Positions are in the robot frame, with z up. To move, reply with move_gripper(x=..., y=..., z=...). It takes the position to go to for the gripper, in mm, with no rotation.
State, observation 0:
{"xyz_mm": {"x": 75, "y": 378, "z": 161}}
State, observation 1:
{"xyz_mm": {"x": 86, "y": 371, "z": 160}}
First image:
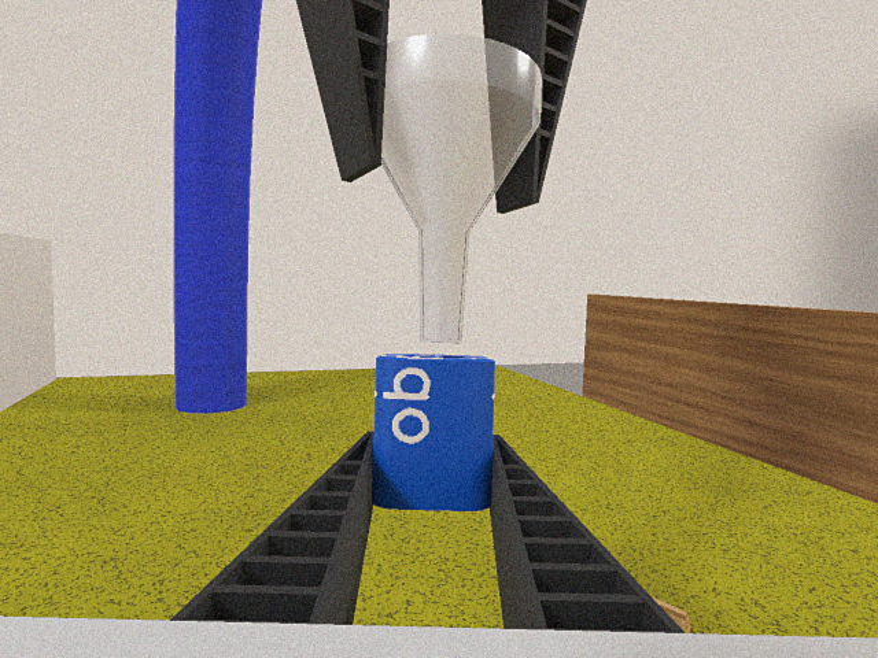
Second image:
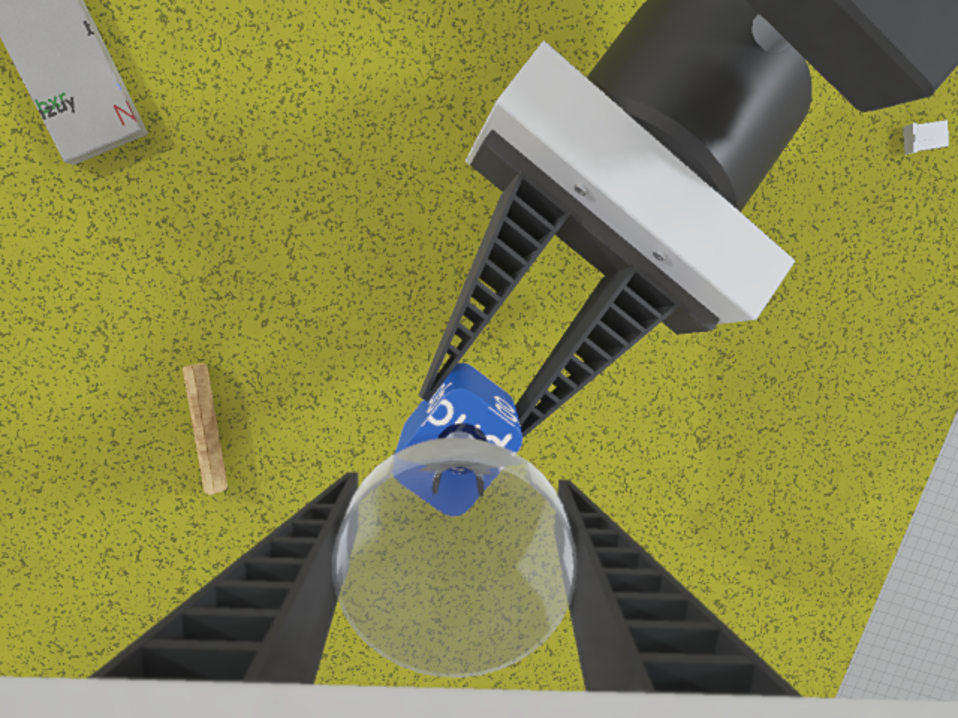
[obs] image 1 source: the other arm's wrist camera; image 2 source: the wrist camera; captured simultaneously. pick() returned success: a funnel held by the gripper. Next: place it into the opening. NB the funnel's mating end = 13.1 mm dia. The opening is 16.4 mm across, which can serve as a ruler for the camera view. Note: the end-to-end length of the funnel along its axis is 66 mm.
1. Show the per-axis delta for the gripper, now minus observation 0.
{"x": 11, "y": -7, "z": -1}
